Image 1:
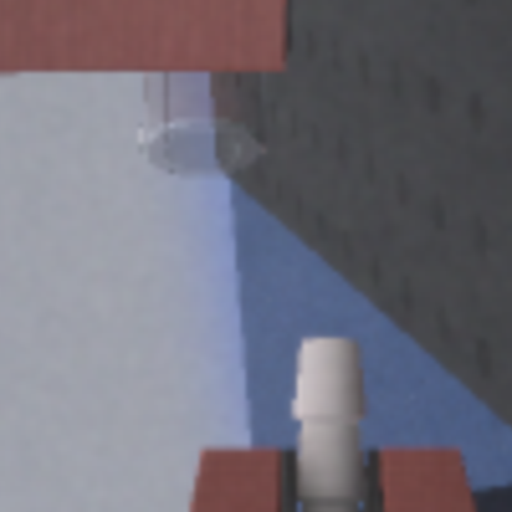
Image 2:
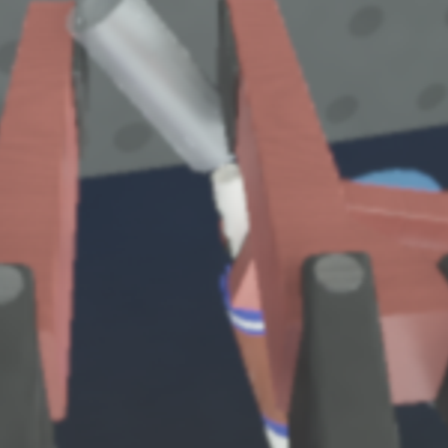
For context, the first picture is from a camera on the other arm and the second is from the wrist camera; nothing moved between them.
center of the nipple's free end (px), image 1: (330, 340)
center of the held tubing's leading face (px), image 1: (202, 151)
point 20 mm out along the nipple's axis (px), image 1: (330, 110)
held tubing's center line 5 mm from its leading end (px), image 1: (202, 101)
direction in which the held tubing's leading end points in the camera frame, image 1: [0.03, 0.97, -0.26]
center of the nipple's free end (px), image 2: (227, 174)
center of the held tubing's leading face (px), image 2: (218, 144)
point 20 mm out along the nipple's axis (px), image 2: (201, 84)
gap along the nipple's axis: 16.3 mm
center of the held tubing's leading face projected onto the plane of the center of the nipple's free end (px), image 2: (239, 217)
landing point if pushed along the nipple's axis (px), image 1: (202, 340)

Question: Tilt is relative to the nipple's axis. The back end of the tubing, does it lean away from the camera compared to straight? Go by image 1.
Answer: Yes

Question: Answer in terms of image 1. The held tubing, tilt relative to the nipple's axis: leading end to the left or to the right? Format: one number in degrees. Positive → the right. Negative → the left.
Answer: 1
